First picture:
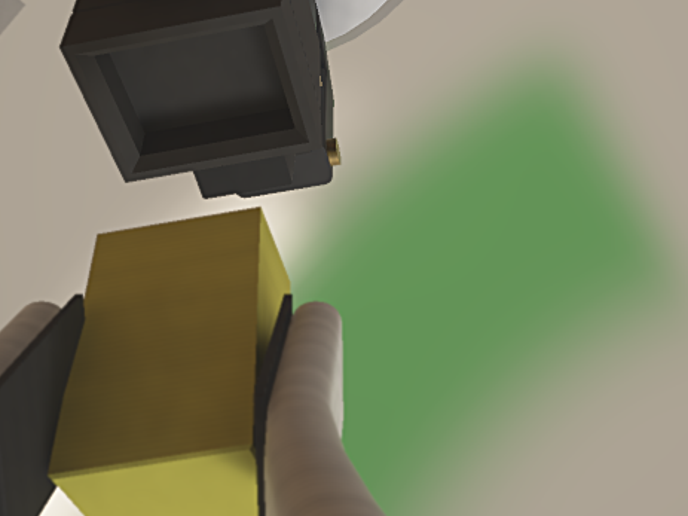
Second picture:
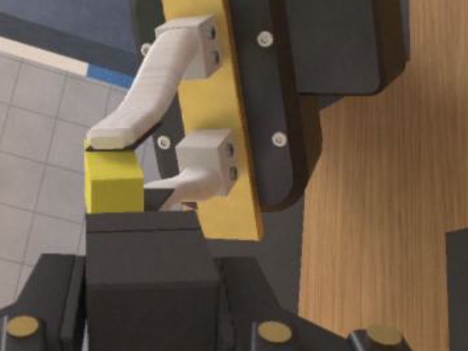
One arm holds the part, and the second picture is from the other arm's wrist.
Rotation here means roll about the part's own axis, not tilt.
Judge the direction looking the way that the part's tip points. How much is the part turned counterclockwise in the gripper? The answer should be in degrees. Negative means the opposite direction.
10
